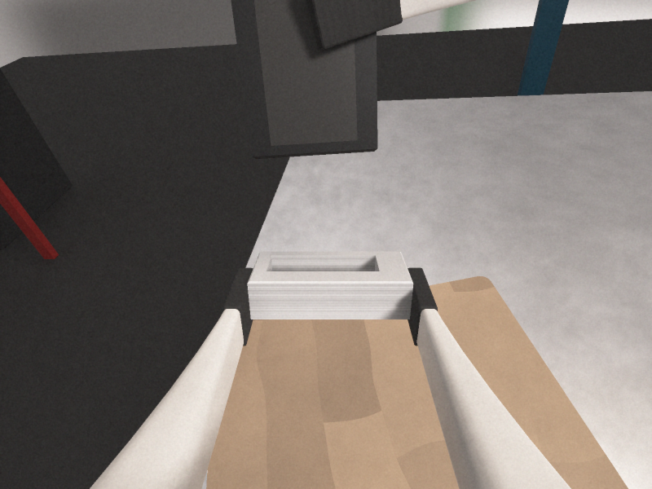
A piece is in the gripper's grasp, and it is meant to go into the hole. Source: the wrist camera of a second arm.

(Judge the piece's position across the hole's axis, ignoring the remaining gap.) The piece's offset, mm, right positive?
-3 mm
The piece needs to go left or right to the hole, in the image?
Right
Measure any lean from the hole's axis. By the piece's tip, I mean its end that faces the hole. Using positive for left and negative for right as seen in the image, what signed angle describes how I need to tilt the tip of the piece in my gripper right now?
3°
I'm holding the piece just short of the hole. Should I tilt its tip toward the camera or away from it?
Away from the camera.
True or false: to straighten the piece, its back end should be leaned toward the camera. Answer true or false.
true
